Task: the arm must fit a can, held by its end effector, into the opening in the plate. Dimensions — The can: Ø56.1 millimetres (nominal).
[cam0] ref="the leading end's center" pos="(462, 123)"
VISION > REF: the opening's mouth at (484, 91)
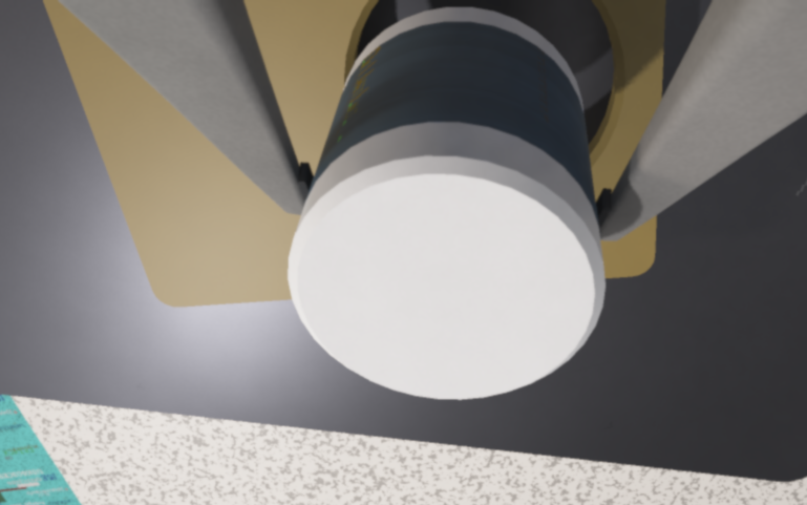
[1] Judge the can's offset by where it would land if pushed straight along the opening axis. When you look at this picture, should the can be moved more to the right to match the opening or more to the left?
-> right
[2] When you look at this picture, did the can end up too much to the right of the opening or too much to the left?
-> left
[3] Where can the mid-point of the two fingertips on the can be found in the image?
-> (453, 219)
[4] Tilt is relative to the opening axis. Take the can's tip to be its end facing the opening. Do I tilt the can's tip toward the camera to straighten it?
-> No.
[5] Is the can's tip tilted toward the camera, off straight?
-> Yes.
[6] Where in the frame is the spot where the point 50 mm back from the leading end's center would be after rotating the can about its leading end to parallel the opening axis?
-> (454, 224)
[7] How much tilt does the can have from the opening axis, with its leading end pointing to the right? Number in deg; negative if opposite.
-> 0.8
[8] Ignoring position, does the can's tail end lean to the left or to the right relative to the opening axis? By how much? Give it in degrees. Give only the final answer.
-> Left, 0.8°
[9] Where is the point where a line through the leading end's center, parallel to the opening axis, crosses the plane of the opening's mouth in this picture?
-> (464, 100)
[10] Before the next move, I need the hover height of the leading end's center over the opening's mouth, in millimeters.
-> 15.1 mm
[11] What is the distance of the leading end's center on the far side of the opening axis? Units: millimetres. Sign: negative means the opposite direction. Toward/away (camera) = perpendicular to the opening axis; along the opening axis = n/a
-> 2.6
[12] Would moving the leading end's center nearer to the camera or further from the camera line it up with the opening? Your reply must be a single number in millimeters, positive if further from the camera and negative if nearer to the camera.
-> -2.6
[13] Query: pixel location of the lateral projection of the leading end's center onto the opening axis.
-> (483, 113)
